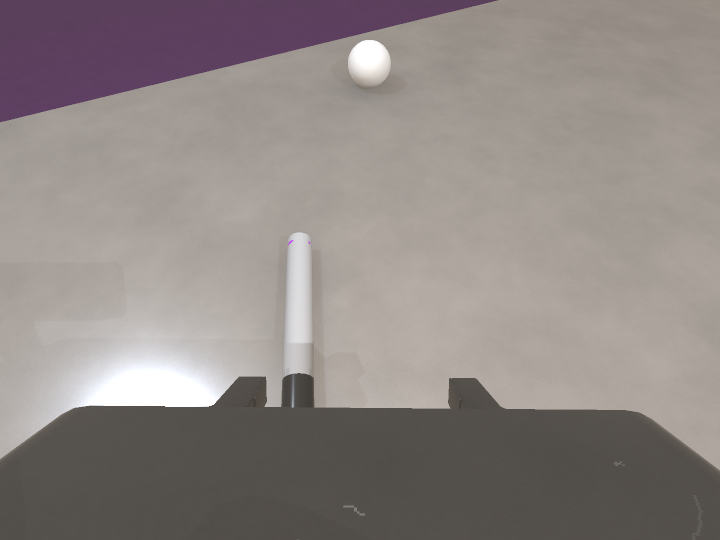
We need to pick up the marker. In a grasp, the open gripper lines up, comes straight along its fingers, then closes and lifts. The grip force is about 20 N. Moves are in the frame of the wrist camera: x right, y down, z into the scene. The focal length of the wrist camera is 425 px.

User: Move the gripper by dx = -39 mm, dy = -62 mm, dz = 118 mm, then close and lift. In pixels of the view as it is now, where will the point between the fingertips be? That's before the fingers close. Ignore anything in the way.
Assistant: (298, 242)

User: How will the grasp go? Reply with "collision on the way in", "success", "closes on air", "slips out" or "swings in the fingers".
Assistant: success

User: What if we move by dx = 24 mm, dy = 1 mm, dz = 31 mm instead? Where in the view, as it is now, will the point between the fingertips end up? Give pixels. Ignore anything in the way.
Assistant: (412, 373)

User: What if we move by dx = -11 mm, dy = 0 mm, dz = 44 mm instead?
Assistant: (335, 363)

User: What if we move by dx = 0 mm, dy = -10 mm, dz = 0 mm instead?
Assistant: (357, 361)

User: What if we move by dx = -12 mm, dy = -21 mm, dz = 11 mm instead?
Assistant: (326, 328)
